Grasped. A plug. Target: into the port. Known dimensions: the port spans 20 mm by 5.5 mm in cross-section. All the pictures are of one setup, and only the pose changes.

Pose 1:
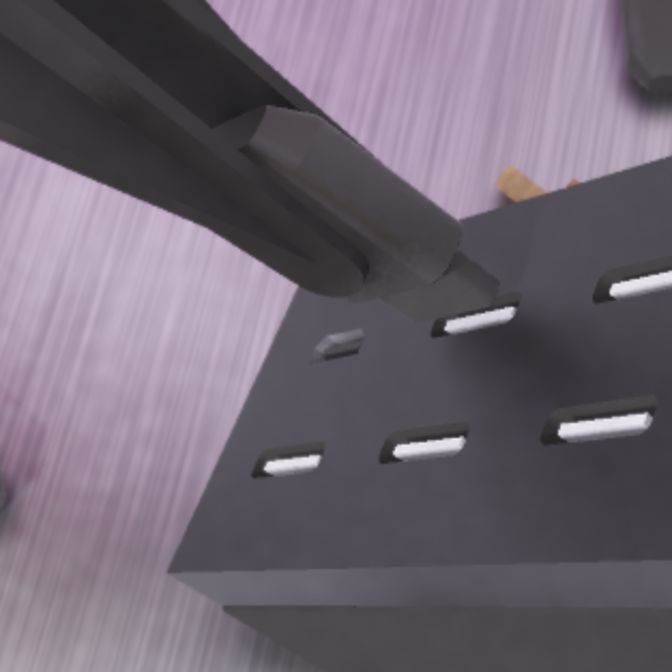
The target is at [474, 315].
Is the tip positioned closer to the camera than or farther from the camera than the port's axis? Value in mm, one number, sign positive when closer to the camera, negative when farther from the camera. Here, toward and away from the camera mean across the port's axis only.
0.0
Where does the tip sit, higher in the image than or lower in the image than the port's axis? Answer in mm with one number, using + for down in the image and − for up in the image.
0.0
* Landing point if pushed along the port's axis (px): [474, 315]

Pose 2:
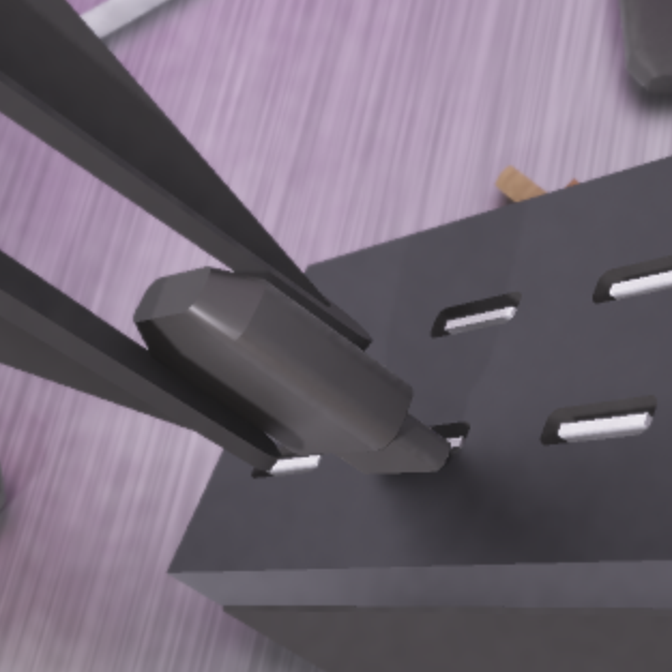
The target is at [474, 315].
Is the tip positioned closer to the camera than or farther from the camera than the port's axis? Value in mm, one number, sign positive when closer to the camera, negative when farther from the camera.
10.0
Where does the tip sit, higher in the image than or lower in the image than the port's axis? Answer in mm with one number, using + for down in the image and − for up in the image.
22.4
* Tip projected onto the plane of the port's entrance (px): [411, 462]

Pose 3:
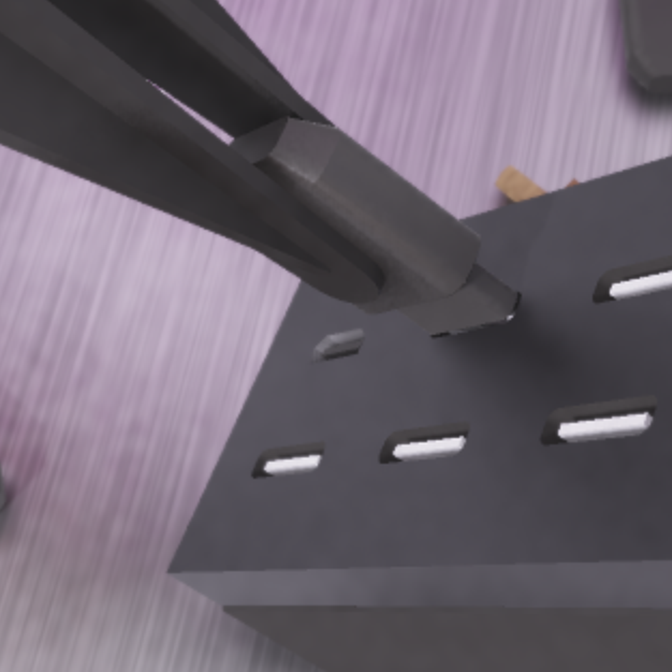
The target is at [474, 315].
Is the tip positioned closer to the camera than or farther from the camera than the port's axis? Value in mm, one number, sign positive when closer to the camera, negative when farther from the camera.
0.0
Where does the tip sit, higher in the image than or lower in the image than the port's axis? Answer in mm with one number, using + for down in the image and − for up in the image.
0.0
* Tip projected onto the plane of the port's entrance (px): [474, 315]

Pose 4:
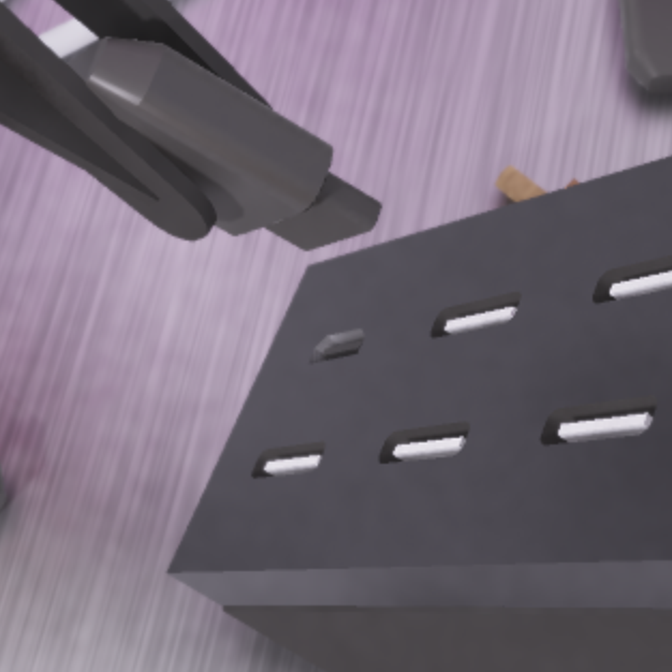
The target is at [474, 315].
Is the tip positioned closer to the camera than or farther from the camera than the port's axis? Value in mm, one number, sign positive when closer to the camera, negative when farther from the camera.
3.2
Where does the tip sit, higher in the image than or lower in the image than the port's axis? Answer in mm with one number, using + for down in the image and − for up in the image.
1.1
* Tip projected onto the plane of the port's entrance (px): [478, 327]

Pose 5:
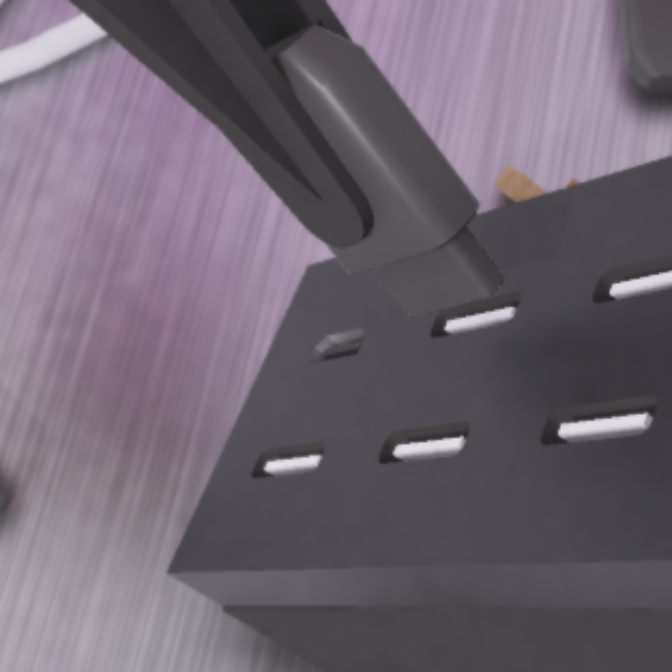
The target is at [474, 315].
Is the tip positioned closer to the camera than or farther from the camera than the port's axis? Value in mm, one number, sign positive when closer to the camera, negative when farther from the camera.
8.5
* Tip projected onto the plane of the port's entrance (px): [499, 329]

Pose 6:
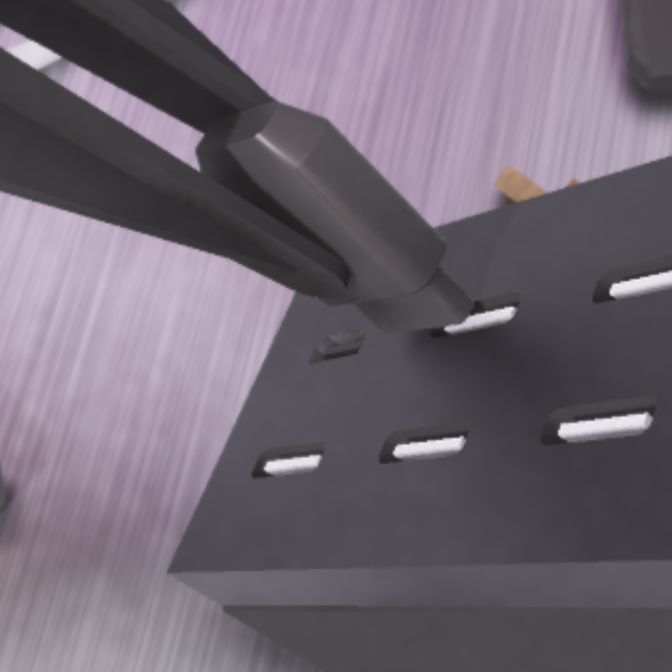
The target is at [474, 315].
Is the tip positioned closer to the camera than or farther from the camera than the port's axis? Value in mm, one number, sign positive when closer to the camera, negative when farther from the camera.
-8.5
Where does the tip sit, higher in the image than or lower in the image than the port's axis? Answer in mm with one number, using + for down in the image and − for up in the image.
4.4
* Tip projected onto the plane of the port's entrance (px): [435, 323]

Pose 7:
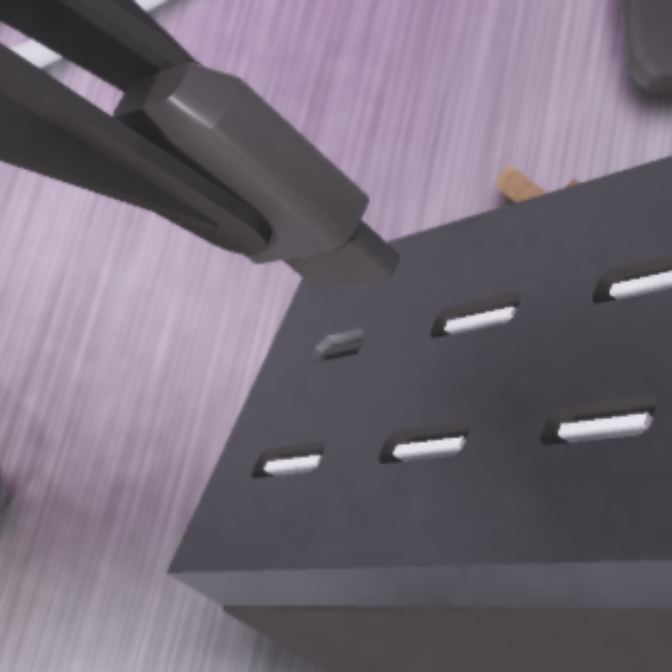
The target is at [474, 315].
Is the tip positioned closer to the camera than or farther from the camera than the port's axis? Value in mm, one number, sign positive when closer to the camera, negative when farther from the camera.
-13.2
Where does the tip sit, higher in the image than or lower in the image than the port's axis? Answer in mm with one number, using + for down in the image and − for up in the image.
5.1
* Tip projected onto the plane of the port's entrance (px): [421, 318]

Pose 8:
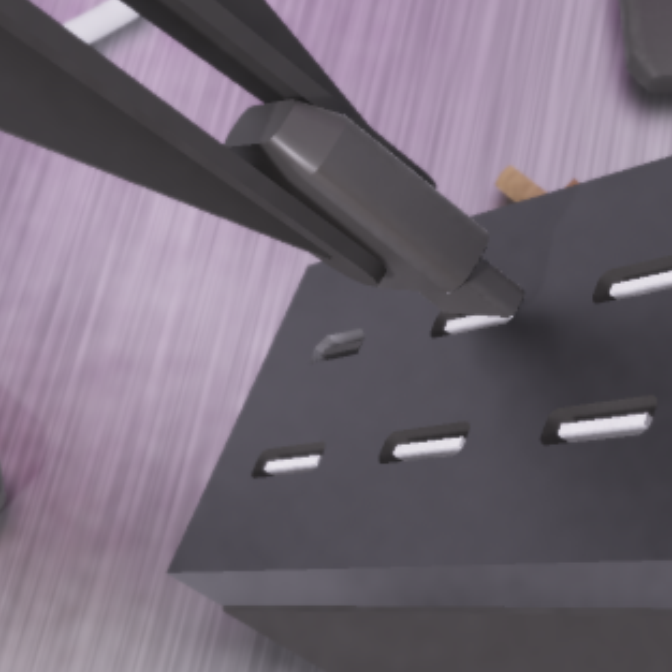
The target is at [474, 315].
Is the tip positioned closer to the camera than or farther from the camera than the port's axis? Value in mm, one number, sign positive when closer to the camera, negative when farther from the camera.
4.7
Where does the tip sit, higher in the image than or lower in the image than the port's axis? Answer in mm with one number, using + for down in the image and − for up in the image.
-2.4
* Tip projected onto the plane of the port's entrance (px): [496, 311]
